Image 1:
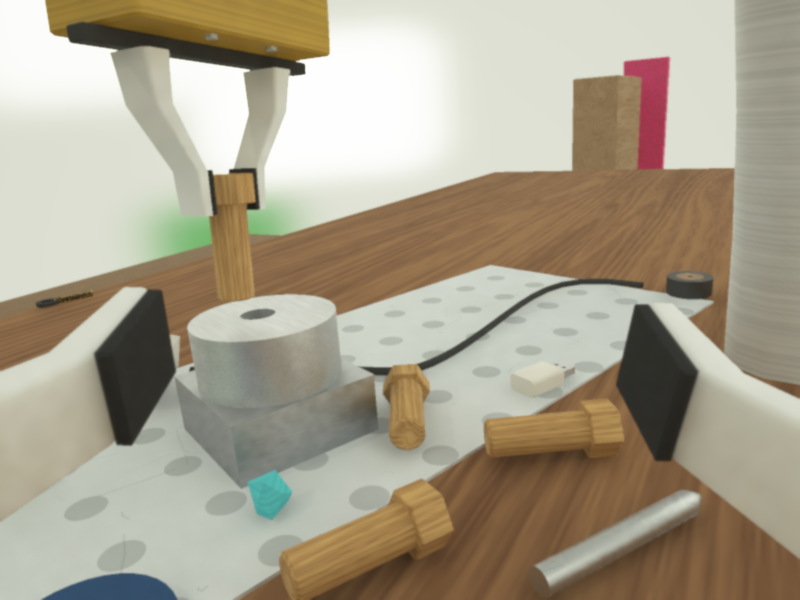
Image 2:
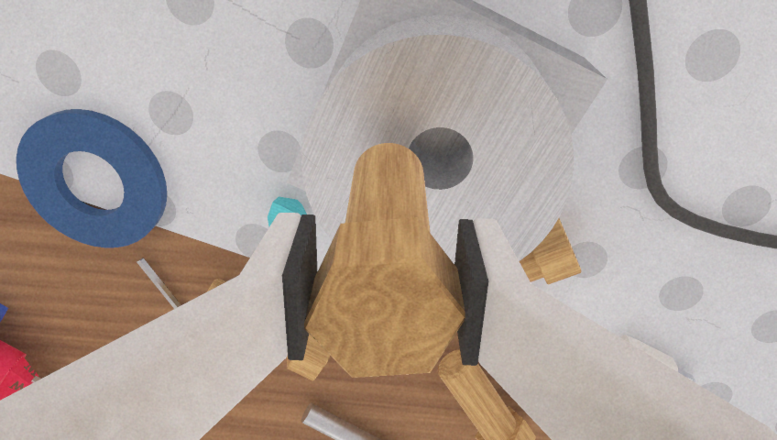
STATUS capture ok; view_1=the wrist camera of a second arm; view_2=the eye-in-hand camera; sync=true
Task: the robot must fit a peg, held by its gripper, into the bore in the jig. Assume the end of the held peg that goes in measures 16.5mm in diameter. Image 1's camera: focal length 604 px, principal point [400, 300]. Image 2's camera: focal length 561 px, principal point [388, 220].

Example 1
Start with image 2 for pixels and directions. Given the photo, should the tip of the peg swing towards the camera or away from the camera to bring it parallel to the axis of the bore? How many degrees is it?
1° towards
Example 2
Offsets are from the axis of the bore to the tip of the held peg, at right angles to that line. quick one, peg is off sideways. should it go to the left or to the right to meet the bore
to the right
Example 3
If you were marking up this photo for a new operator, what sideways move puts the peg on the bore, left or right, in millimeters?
Right, 12.0 mm
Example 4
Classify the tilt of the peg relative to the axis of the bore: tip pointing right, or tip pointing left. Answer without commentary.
left
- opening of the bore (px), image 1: [257, 314]
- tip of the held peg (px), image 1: [236, 298]
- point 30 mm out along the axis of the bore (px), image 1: [249, 253]
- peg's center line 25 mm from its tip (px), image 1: [231, 244]
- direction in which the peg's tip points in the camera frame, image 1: [0.04, 0.97, 0.23]
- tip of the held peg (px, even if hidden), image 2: [388, 174]
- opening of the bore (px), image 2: [439, 159]
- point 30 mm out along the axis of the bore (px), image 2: [439, 213]
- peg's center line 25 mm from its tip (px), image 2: [387, 224]
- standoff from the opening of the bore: 0.0115 m
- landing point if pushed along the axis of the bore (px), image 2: [392, 156]
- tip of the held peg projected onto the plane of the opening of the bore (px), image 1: [240, 321]
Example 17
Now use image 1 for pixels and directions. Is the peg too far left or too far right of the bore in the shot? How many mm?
Left, 8.5 mm
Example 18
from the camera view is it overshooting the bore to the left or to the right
to the left
